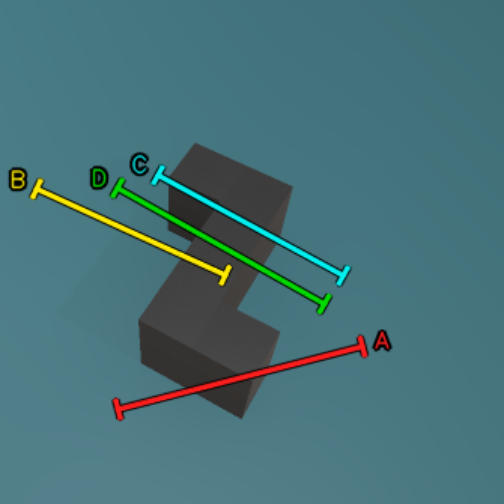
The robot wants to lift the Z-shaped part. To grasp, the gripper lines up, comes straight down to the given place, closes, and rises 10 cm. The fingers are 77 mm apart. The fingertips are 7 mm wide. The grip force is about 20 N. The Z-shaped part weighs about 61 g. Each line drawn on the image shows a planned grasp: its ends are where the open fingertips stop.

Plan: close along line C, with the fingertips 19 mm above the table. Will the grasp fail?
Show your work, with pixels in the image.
Open fingertips: (158, 175) and (343, 275)
Way in: clear.
The fingers overlap it by 13 mm from their tips.
Width at the pads: 39 mm
Once gripped, the pads press on it head-on.
Weight: about 61 g
Center of mass: (217, 274), 25 mm horizontally from the middle of where it's gripped
The pads can hold that.
Answer: No
